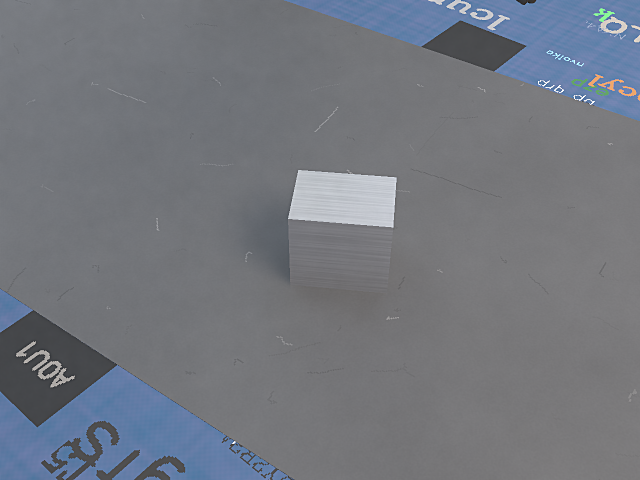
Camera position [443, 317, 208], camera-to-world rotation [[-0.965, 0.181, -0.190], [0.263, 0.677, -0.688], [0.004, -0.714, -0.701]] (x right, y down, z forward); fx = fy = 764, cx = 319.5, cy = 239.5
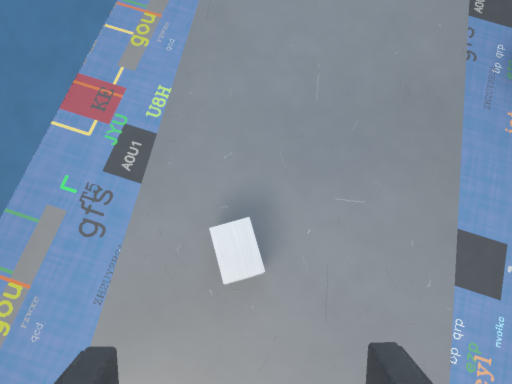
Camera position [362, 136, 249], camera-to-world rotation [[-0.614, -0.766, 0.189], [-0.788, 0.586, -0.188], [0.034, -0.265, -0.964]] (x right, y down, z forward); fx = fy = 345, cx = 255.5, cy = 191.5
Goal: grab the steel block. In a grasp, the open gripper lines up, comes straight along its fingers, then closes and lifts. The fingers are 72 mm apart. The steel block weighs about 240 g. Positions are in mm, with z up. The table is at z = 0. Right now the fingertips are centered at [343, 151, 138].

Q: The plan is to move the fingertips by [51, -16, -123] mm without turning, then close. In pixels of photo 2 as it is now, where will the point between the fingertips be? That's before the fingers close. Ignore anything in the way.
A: [216, 244]

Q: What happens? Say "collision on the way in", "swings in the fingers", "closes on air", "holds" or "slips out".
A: holds

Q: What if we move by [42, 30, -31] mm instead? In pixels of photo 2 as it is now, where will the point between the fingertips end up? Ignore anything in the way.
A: [115, 308]

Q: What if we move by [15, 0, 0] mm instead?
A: [214, 327]
